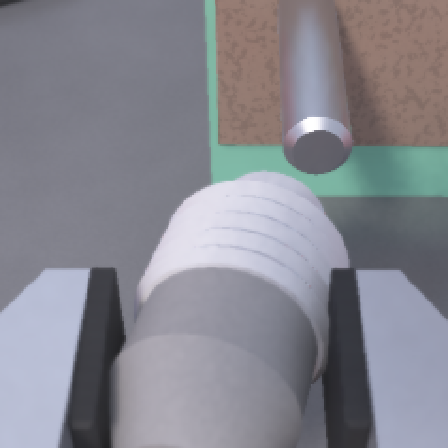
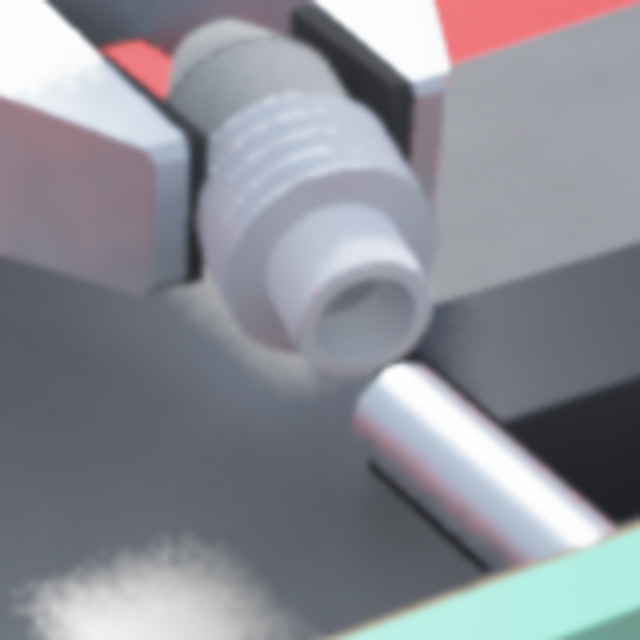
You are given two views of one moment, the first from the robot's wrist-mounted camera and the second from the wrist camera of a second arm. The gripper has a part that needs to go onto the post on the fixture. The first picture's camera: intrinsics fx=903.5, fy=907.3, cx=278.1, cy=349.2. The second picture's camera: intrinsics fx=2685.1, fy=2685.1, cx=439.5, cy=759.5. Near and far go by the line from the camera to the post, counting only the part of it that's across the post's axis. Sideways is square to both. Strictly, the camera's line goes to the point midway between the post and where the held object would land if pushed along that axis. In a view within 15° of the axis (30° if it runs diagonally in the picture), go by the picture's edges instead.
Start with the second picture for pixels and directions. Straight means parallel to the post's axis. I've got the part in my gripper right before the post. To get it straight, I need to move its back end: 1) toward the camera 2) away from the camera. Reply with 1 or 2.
1

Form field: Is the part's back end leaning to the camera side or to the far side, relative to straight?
The back end leans 4° to the far side.

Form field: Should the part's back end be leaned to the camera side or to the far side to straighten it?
The back end should be leaned 4° to the camera side.

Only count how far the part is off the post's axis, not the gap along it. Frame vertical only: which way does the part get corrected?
Toward the bottom

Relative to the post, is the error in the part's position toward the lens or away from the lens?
Away from the lens

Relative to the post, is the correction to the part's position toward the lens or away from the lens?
Toward the lens

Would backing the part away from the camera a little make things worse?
Yes

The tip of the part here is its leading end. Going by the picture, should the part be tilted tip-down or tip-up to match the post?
tip-up

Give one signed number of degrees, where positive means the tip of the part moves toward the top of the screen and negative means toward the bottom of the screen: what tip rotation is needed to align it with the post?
14
